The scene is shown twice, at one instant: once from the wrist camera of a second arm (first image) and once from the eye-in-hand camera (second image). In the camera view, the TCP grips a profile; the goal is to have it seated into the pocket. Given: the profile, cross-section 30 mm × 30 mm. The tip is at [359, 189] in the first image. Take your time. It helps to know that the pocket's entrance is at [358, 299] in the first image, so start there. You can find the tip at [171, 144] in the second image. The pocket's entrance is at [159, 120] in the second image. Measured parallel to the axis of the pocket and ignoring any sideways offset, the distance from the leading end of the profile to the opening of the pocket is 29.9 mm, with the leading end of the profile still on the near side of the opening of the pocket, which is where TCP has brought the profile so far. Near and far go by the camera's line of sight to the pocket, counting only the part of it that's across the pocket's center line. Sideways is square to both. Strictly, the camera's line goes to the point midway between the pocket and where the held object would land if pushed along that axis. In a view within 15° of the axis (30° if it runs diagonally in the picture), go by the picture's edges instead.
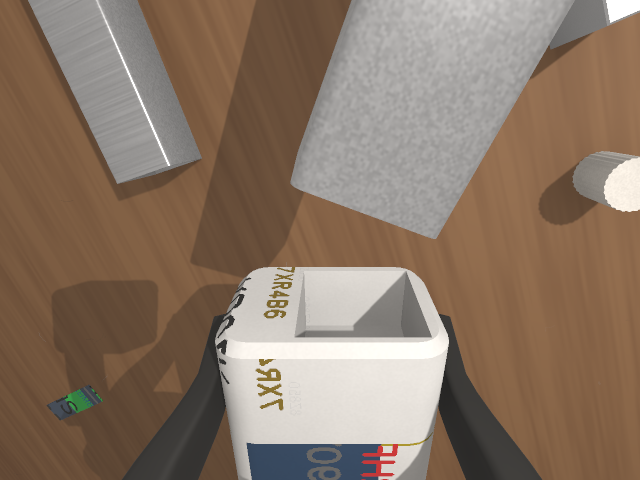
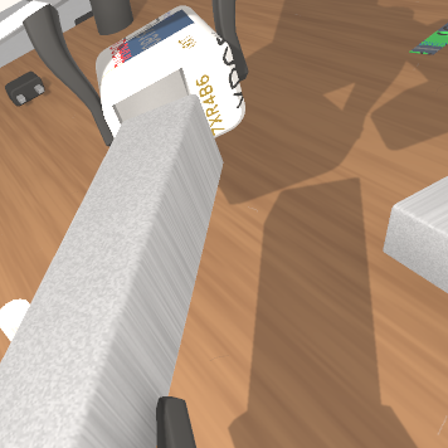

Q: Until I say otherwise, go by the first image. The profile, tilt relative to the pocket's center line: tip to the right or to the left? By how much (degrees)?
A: 22° left
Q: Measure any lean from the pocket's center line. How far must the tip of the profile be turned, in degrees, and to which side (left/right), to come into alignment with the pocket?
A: 22 degrees, right
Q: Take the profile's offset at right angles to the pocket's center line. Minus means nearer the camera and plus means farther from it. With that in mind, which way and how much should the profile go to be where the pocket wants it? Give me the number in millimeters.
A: +2 mm
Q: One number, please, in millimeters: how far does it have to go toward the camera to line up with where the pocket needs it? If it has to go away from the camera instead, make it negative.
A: -2 mm
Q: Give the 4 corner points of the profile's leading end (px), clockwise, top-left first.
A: [298, 149], [405, 191], [439, 241], [289, 186]
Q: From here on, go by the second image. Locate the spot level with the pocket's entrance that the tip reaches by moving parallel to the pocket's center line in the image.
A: [159, 114]
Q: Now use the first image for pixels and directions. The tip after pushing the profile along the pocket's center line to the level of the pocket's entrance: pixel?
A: [355, 304]
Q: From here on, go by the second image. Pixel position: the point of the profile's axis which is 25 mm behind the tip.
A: [157, 184]
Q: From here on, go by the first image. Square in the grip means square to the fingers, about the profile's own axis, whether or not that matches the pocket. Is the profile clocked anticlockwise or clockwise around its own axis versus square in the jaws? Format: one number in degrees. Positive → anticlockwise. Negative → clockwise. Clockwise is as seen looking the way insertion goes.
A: 33
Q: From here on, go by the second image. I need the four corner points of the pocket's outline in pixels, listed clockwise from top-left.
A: [111, 105], [182, 67], [205, 134], [139, 166]
